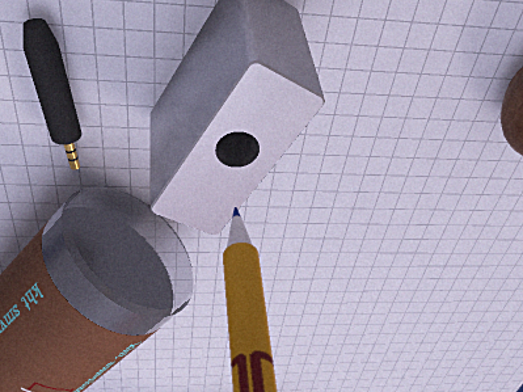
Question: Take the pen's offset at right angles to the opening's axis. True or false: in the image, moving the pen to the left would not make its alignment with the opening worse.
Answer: False
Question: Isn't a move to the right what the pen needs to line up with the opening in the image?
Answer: Yes
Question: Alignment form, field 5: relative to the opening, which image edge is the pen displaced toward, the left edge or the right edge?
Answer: Left edge
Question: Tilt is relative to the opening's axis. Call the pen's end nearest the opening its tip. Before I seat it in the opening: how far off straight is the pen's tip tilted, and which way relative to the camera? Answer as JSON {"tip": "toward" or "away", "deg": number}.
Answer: {"tip": "away", "deg": 5}
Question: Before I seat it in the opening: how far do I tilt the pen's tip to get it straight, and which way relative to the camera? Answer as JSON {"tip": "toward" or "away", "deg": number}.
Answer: {"tip": "toward", "deg": 5}
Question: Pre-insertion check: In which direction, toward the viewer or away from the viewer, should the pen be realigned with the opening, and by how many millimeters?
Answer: Away from the viewer, 9.8 mm
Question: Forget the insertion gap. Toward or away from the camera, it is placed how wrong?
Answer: Too much toward the camera
